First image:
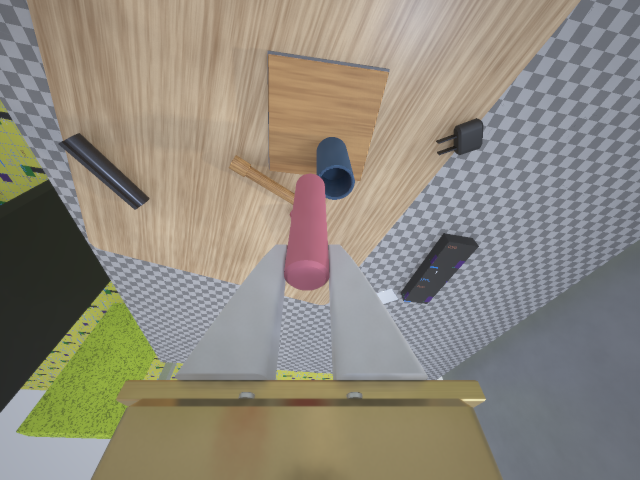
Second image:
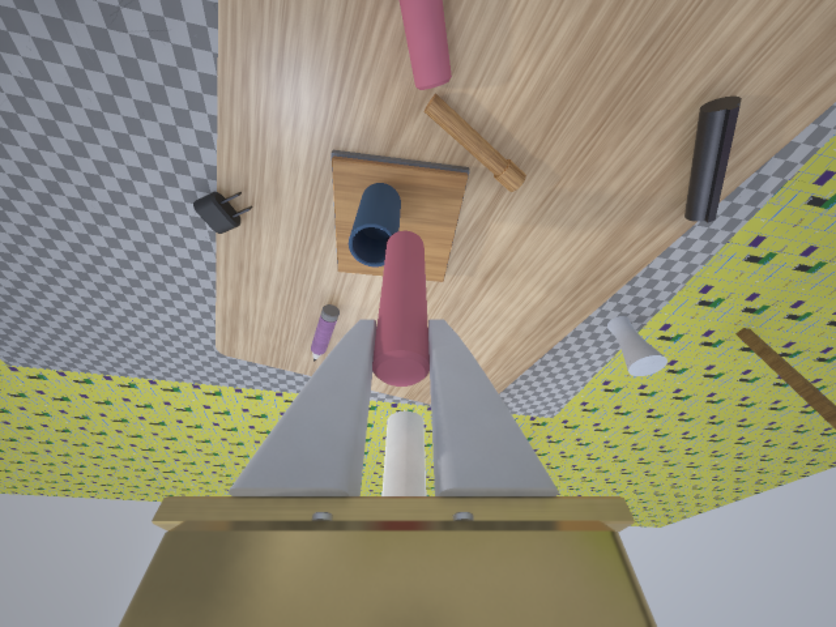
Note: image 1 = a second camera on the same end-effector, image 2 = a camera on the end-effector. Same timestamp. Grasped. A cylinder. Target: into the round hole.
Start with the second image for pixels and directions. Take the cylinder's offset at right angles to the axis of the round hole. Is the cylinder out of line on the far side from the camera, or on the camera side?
On the camera side, 4.4 mm.

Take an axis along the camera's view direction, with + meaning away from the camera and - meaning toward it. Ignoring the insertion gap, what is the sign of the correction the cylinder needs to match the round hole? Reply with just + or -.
+

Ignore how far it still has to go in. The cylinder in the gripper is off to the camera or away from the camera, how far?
To the camera, 4.4 mm.

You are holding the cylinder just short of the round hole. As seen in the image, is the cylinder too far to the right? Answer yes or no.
Yes

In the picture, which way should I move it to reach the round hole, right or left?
left

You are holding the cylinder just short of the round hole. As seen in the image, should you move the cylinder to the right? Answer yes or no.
No
